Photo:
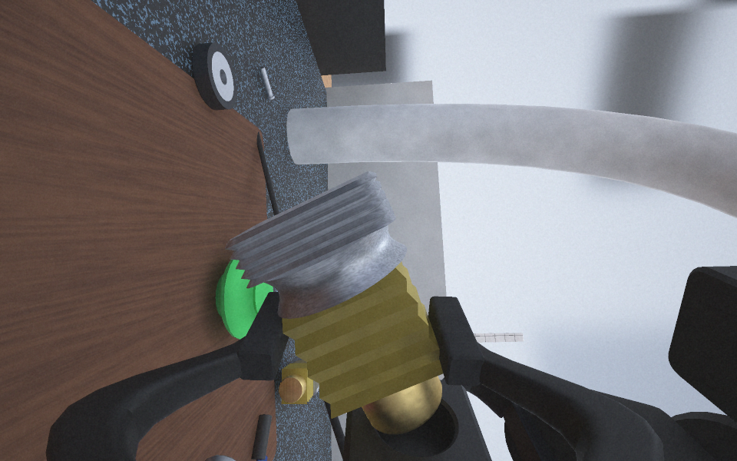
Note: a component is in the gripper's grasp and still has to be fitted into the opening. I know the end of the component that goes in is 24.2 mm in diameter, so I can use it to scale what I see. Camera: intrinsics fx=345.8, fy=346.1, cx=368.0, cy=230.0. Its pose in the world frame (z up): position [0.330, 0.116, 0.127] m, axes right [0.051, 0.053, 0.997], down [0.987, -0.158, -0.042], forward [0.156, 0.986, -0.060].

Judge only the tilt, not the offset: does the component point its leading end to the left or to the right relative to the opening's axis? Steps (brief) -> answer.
Leading end at (405, 401)
50 mm back along its center line: (332, 257)
If it were straight, that would be at (417, 244)
The difference has a component of 84.3 px to the left
At about 3.67 px/mm, that's 84.3 / 3.67 = 23.0 mm
Its tail end leans asin(23.0 / 50) = 27° that way, so its leading end points to the right
So: right
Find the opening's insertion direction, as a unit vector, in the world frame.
[0.99, 0.11, -0.09]
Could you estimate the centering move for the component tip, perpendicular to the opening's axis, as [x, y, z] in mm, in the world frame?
[0.3, 0.2, 3.0]
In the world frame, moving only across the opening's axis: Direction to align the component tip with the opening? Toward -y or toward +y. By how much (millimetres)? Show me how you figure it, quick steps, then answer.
Move to the right ≈ 3.0 mm, along [0.10, -0.12, 0.99]
Move away from the viewer ≈ 0.5 mm, along [-0.10, 0.99, 0.13]
y: 3.0 × -0.12 + 0.5 × 0.99 = 0.1 mm
So: +y, 0.1 mm
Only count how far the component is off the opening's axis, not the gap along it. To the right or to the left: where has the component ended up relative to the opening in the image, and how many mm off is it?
To the left, 3.0 mm
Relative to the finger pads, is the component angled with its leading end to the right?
yes
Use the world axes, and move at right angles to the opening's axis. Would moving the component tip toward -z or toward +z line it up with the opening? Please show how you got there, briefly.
Move to the right ≈ 3.0 mm, along [0.10, -0.12, 0.99]
Move away from the viewer ≈ 0.5 mm, along [-0.10, 0.99, 0.13]
z: 3.0 × 0.99 + 0.5 × 0.13 = 3.0 mm
So: +z
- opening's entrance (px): (414, 418)
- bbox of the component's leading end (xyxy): [371, 374, 441, 434]
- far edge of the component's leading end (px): (408, 376)
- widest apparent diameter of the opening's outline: 82 px
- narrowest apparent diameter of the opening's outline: 62 px
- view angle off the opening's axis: 46°
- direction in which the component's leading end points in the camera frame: [0.43, 0.89, 0.18]
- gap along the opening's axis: 5.9 mm
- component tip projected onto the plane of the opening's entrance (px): (404, 417)
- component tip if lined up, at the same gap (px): (415, 402)
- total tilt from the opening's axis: 27°
